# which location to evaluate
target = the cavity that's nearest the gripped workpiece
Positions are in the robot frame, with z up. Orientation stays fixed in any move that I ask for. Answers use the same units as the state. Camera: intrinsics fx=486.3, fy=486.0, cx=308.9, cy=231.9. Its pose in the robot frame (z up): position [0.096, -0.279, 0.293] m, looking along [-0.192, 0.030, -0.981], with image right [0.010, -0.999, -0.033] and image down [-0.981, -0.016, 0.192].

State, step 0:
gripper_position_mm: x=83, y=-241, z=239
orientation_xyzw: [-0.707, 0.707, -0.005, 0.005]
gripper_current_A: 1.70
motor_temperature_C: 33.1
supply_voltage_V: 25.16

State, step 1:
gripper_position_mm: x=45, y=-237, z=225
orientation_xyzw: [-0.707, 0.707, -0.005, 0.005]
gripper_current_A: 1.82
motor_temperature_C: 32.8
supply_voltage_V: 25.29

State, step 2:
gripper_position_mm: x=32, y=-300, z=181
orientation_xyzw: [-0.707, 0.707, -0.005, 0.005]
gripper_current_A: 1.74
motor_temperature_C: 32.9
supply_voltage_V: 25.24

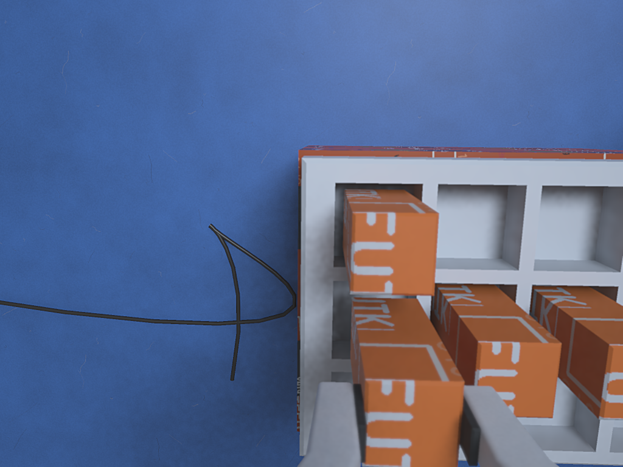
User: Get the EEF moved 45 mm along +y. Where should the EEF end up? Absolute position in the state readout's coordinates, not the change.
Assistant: x=32, y=-255, z=181
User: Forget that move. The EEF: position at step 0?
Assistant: x=83, y=-241, z=239
